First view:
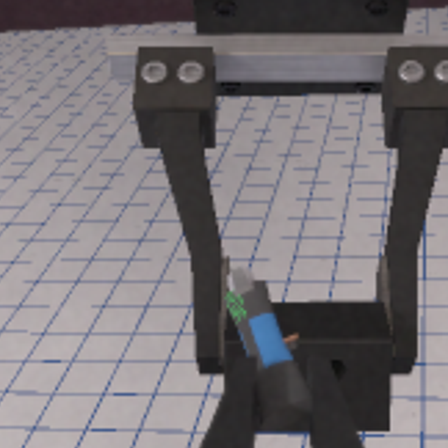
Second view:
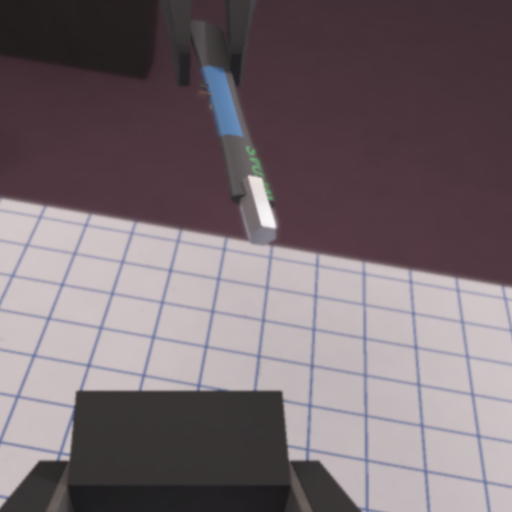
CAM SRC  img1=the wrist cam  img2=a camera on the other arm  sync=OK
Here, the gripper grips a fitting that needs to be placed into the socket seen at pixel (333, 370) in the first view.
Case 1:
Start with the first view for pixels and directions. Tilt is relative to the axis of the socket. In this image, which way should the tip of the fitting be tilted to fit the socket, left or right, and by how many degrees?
Right, 9 degrees

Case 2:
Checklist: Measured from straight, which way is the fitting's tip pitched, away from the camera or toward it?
The tip is pitched 5° away from the camera.

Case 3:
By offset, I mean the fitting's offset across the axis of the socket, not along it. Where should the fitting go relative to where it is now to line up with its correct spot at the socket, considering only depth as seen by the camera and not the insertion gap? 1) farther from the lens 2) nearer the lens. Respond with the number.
1

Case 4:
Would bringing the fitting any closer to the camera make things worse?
Yes

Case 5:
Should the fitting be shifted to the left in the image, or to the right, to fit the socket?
It should be shifted to the right.

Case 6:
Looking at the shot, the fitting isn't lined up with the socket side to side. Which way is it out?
Left

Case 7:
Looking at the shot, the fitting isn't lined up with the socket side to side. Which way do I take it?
Right

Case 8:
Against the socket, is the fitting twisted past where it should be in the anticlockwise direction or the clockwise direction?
anticlockwise

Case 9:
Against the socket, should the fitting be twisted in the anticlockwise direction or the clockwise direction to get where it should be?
clockwise
